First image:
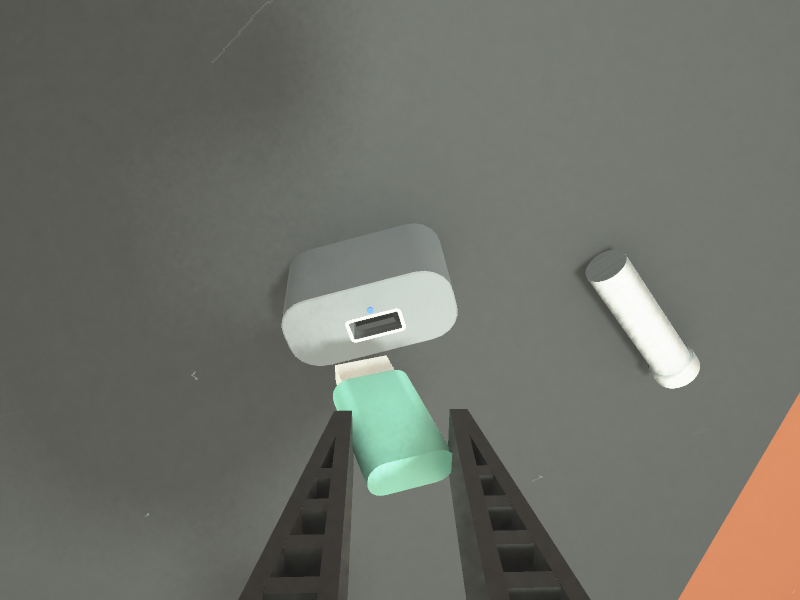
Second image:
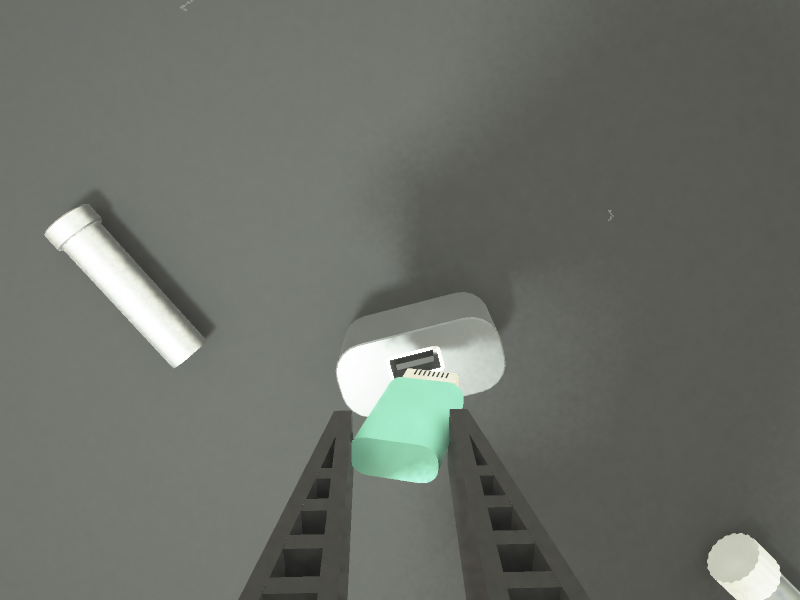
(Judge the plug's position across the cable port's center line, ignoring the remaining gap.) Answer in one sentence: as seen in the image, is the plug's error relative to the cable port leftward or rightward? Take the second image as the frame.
Its error is rightward.

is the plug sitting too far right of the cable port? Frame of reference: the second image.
yes

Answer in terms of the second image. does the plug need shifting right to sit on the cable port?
no

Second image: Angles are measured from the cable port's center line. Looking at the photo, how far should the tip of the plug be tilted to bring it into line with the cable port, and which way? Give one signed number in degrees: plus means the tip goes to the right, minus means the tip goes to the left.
-15°

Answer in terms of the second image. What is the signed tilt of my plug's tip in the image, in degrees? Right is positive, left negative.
15°

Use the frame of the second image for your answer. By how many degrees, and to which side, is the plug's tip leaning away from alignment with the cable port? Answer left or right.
15 degrees, right

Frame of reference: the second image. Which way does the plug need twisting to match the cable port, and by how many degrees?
Counterclockwise, 15°

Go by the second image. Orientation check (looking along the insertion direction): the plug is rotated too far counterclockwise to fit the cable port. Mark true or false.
False

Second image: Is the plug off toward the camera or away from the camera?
toward the camera

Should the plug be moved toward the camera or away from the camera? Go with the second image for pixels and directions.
away from the camera

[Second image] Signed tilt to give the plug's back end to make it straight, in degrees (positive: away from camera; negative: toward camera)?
-2°

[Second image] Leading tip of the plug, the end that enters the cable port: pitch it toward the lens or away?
Away

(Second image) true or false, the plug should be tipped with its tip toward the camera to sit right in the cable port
false
